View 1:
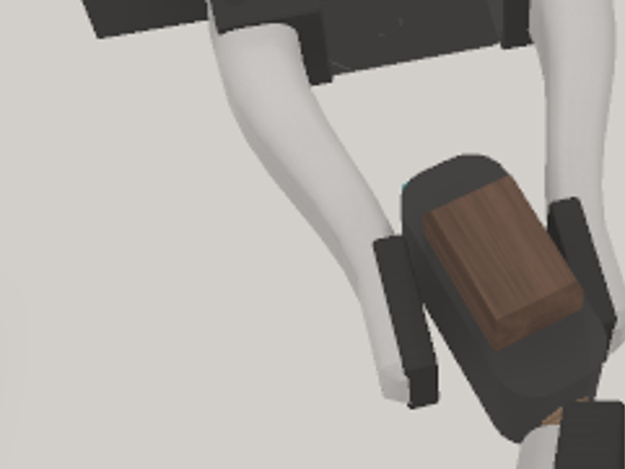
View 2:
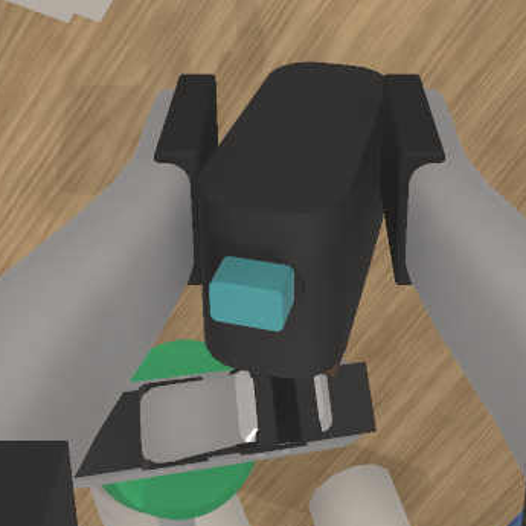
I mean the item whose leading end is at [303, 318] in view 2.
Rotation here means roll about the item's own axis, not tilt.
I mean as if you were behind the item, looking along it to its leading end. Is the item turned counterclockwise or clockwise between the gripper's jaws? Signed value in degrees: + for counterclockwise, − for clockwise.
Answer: -14
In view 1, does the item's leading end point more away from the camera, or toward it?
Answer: Toward
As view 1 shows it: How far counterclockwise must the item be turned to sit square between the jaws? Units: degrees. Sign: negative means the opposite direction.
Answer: -14
